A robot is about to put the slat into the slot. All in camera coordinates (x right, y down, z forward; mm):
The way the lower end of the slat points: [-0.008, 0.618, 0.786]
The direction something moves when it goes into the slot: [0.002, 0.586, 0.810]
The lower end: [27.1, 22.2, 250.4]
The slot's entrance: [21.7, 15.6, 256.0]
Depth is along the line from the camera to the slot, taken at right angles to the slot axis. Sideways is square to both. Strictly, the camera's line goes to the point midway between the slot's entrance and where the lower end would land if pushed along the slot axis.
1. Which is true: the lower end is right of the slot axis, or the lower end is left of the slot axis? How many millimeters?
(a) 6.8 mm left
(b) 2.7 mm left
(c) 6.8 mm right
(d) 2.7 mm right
c

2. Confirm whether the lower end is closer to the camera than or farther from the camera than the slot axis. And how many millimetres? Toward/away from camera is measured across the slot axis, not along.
closer, 7.5 mm

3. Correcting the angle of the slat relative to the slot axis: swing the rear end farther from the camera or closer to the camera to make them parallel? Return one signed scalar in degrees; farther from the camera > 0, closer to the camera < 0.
-2
